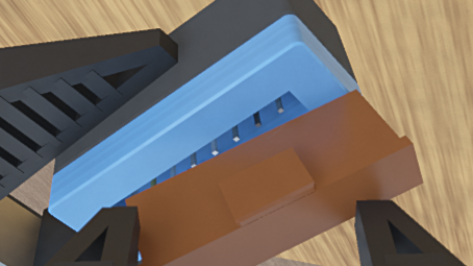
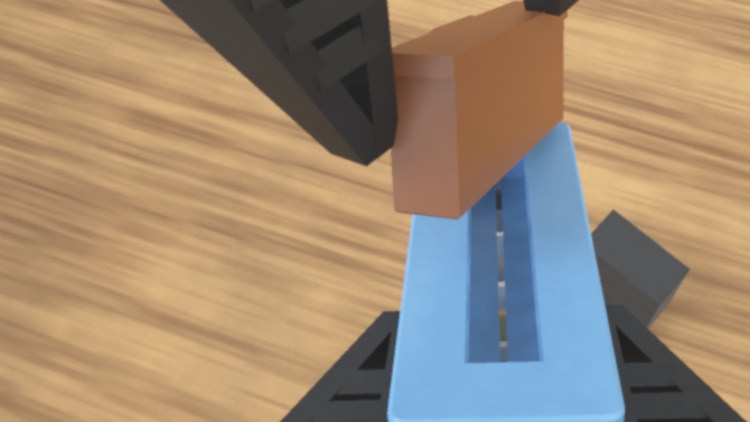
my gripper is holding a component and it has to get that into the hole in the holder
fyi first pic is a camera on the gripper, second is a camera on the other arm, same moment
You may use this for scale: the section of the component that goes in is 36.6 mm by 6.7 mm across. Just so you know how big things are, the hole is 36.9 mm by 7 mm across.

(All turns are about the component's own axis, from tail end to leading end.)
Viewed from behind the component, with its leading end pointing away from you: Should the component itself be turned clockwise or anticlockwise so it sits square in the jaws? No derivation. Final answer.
Clockwise
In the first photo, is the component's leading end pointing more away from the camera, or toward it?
Away
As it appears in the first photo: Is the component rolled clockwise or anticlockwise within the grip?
Anticlockwise
